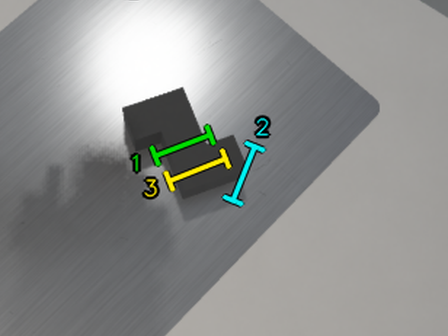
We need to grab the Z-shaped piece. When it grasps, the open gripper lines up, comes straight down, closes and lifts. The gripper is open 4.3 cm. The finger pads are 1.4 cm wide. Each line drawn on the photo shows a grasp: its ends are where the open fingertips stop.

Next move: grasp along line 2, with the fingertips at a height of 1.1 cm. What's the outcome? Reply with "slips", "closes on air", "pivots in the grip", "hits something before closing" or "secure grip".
slips
